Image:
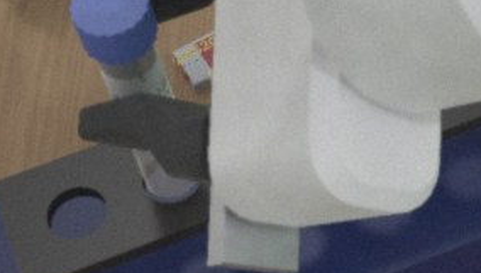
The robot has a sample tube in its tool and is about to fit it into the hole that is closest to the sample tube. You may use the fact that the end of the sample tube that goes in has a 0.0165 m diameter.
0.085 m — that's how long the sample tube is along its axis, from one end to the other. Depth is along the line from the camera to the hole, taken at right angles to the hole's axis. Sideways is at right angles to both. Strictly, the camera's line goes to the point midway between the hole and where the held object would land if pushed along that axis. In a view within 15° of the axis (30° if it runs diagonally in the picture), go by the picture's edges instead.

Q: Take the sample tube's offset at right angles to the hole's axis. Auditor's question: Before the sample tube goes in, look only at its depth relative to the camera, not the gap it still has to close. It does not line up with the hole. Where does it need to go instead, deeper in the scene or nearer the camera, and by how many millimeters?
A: Deeper in the scene, 2.1 mm
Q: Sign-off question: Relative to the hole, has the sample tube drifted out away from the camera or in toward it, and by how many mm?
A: In toward the camera, 2.1 mm
